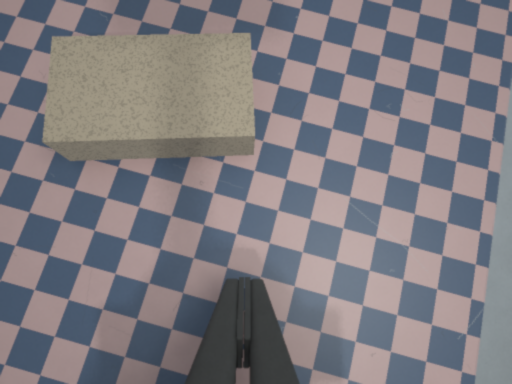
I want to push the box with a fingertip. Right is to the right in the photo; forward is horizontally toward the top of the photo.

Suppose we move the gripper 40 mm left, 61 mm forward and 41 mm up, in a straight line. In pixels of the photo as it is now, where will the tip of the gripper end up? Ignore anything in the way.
(119, 96)

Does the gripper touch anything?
No.
